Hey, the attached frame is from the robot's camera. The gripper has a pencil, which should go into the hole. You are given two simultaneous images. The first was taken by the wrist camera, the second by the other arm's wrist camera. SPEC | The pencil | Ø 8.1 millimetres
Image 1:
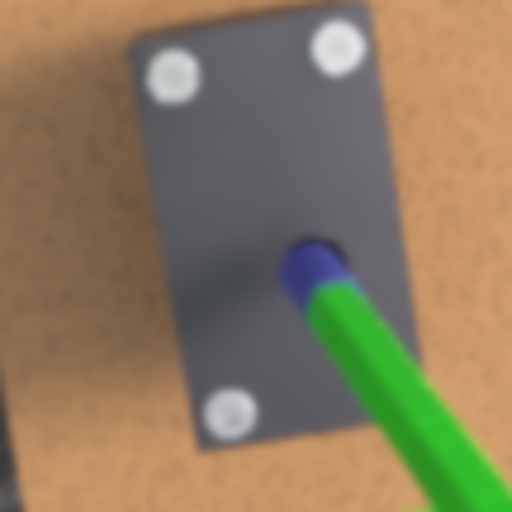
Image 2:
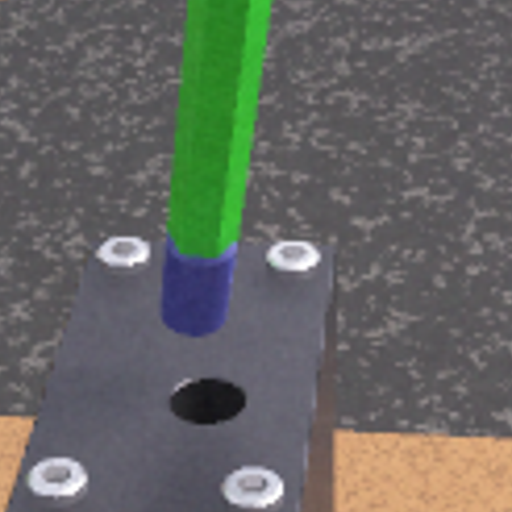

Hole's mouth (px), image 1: (314, 270)
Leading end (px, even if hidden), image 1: (306, 269)
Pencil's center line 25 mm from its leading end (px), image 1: (362, 346)
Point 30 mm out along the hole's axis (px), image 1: (336, 314)
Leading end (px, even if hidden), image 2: (192, 316)
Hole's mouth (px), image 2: (207, 400)
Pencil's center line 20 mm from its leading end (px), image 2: (207, 194)
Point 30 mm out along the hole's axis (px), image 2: (197, 182)
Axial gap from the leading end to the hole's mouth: 10.6 mm
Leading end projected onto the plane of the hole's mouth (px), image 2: (196, 388)
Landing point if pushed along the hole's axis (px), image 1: (300, 256)
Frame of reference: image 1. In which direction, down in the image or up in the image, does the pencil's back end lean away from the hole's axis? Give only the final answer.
Down
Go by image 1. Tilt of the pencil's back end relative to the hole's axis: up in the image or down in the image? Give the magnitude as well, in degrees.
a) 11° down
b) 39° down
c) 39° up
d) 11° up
a
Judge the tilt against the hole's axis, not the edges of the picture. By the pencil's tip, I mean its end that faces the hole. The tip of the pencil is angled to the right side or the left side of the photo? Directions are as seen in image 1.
It is angled to the left side.
